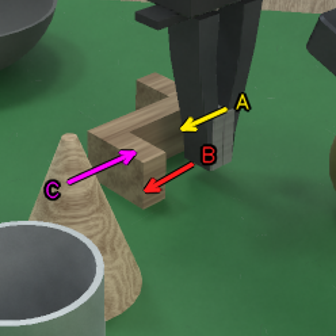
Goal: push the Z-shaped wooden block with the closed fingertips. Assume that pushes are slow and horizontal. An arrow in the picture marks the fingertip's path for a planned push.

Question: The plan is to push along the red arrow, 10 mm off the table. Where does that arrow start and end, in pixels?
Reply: From (191, 164) to (146, 190)

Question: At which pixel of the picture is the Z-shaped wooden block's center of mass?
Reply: (149, 135)

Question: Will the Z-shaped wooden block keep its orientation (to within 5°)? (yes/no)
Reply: no
